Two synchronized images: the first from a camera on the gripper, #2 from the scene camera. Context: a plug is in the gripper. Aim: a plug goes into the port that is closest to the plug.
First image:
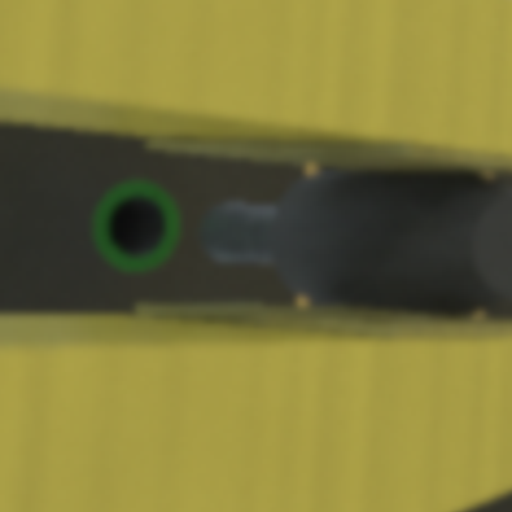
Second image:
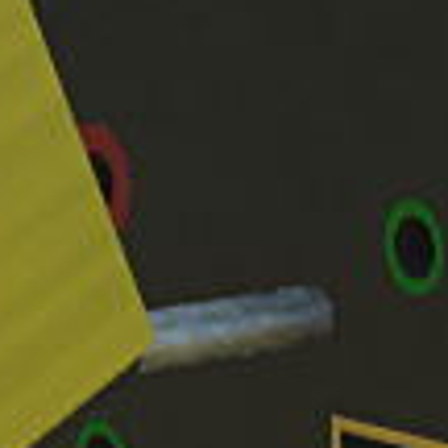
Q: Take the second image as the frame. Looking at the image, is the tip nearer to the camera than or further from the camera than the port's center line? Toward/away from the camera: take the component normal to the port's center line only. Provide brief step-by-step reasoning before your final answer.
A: The second image: tip at [321, 312], port at [414, 247]
The first image: tip at [222, 232], port at [136, 226]
Let g be the gap along the axis, d the offset away from the second image's camera, and s the offset downward in the second image
s ≈ 3.4 mm
In the second image it looks 6.9 mm out along the axis: 0.8 g + 0.6 d = 6.9
In the first image it looks 0.1 mm across the axis (down is positive): 0.98 d - 0.22 s = 0.1
Solving: g = 8.0 mm, d = 0.9 mm
So: further
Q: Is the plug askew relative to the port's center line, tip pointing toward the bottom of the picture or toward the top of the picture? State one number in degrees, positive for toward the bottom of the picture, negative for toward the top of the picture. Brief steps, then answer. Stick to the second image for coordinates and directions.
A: Tip at [321, 312]
10 mm back along its center line: [200, 332]
If it were straight, that would be at [200, 331]
The difference has a component of 0.7 px toward the bottom of the picture
At about 15.02 px/mm, that's 0.7 / 15.02 = 0.0 mm
Its tail end leans asin(0.0 / 10) = 0° that way
So: 0
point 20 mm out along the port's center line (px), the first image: [243, 231]
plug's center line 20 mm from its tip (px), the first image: [345, 237]
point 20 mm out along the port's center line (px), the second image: [175, 284]
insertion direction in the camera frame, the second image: [0.73, -0.07, 0.68]
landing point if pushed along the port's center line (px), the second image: [414, 297]
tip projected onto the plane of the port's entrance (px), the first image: [181, 230]
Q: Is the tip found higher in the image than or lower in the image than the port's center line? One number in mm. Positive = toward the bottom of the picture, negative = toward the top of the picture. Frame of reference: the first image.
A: +0.1
